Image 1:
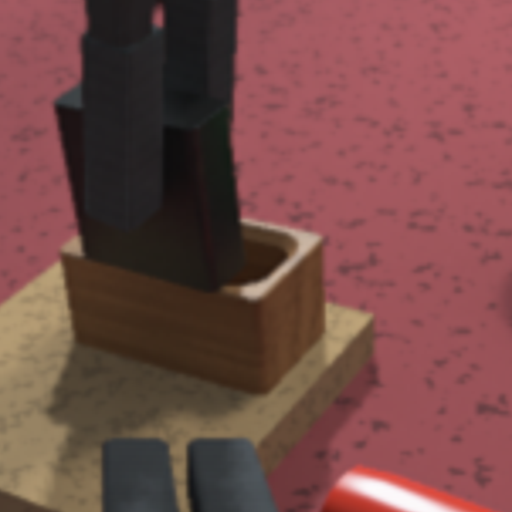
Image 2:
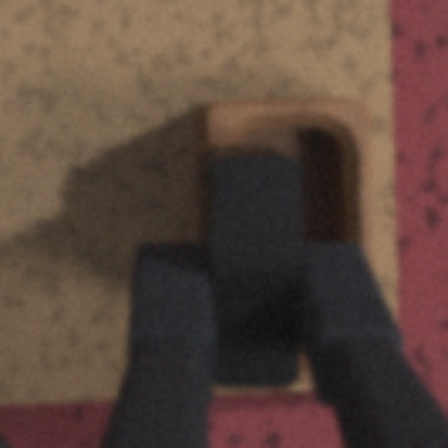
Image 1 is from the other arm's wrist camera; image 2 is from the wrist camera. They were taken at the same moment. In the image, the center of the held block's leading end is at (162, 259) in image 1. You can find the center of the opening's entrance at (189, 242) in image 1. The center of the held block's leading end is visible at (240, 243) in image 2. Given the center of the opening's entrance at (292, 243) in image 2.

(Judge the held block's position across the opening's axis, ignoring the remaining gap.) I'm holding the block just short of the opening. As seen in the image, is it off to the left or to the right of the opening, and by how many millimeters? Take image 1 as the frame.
To the left, 4.9 mm

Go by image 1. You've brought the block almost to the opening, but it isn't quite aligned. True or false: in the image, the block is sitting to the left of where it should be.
True

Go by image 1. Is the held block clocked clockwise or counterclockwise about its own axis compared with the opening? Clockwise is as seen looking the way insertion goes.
Clockwise

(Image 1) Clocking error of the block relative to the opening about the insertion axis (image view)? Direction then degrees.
CW 2.2 deg

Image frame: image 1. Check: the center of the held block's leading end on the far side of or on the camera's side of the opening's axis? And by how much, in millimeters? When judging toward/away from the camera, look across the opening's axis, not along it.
Camera's side, 6.0 mm

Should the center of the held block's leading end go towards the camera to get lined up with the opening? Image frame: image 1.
No

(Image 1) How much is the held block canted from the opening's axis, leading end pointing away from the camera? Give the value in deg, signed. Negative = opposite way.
2.7

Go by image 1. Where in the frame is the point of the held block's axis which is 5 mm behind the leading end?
(159, 235)

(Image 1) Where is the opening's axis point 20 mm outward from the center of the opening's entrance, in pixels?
(178, 139)

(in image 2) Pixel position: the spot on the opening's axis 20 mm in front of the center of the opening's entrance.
(316, 261)

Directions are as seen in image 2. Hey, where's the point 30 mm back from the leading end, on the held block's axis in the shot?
(256, 273)

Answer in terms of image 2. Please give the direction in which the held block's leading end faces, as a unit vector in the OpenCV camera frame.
[-0.01, -0.04, 1.00]

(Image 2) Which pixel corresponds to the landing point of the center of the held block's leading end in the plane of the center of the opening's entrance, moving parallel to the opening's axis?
(240, 243)

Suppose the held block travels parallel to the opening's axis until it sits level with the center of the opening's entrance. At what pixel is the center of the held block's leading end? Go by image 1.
(163, 262)

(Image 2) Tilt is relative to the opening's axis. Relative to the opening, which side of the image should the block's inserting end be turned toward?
Left

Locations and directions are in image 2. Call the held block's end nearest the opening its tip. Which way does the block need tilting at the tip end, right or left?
Left
